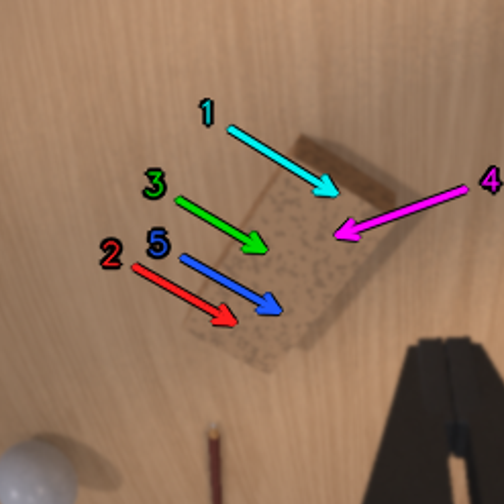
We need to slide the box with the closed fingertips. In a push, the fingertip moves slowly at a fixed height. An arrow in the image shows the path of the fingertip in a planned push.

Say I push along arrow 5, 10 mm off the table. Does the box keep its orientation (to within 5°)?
No
